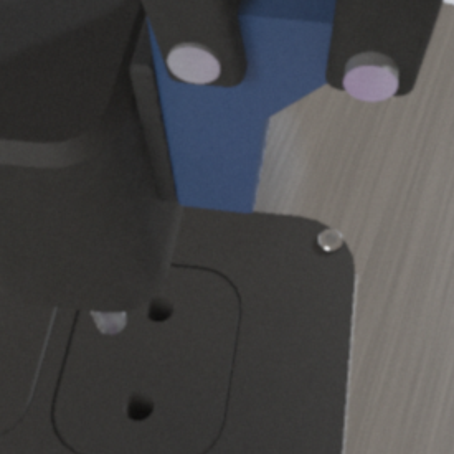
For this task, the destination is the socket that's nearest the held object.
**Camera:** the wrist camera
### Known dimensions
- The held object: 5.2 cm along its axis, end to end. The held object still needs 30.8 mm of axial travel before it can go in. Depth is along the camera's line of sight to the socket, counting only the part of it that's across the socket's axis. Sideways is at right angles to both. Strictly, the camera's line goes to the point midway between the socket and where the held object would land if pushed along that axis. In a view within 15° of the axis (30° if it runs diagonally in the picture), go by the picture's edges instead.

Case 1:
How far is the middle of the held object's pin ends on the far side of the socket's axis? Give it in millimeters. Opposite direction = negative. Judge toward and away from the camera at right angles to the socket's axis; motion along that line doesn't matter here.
+1.7
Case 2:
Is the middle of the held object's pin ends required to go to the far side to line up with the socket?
no
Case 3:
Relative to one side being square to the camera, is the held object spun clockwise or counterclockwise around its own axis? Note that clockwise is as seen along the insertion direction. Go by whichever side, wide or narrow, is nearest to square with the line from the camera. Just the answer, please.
clockwise
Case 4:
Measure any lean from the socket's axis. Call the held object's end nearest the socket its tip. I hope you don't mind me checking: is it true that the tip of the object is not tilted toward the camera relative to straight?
No
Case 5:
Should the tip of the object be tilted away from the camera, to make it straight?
Yes
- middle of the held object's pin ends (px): x=127, y=267
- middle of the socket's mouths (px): x=149, y=355
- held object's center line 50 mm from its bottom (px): x=44, y=33
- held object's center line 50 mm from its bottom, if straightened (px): x=57, y=41
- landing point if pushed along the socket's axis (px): x=152, y=346
